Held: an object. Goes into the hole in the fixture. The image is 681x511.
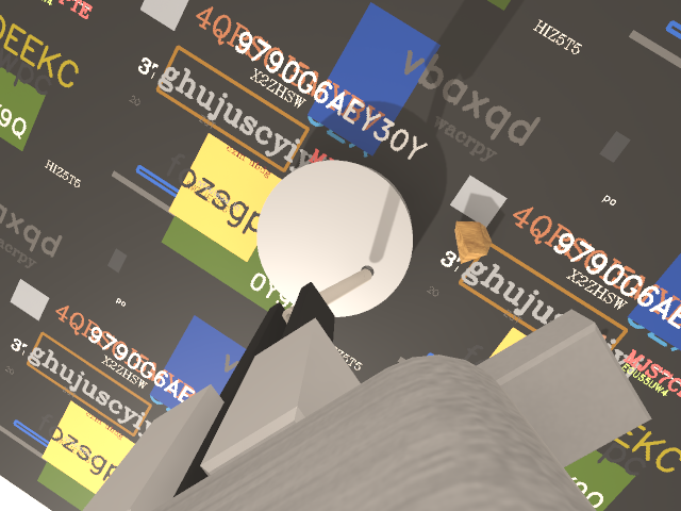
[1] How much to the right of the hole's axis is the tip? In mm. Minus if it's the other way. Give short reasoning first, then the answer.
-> Tip at [365, 275], hole at [367, 272]
Gap along the axis ≈ 7.9 mm
Pushed straight in, it lands at [367, 272]
Its miss has a component of 0.1 px to the left
Scale that way ≈ 1.92 px/mm
Offset = 0.1 / 1.92 = 0.1 mm
So: -0.1

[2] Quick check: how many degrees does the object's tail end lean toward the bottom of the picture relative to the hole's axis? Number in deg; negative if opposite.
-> +1

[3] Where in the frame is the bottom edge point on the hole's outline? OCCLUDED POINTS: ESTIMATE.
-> [367, 278]

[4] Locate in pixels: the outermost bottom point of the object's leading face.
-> [365, 281]

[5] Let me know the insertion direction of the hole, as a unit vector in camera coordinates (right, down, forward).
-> [0.15, -0.17, 0.97]

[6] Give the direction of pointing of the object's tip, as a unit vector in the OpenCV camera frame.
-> [0.44, -0.18, 0.88]

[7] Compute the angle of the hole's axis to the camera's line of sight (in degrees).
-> 13°

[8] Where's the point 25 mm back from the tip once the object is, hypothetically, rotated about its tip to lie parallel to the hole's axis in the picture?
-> [360, 287]
